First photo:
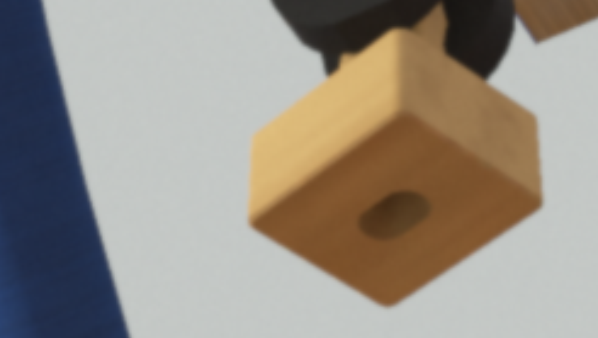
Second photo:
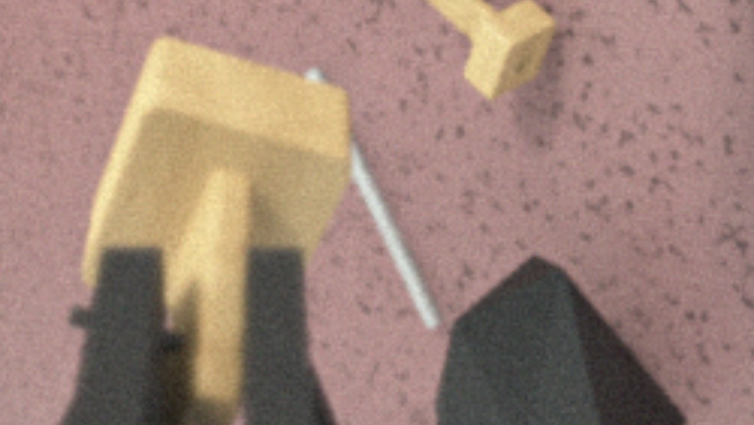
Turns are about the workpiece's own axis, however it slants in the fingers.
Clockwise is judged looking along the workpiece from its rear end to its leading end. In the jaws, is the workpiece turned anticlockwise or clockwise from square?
clockwise

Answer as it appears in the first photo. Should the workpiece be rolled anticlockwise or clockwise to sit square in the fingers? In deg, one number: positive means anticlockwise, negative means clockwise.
-19

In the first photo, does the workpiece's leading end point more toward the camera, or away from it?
toward

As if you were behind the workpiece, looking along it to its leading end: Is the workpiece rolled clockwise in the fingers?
yes
